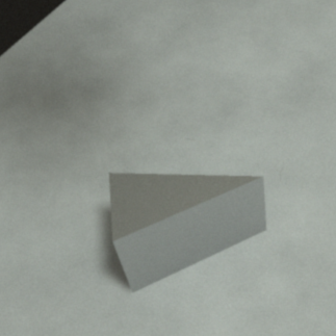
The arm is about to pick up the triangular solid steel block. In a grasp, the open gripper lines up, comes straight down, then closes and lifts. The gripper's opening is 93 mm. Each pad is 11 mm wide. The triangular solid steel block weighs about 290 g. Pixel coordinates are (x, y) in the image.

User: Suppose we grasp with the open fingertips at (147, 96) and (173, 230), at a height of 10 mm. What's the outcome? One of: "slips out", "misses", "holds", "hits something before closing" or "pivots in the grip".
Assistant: hits something before closing
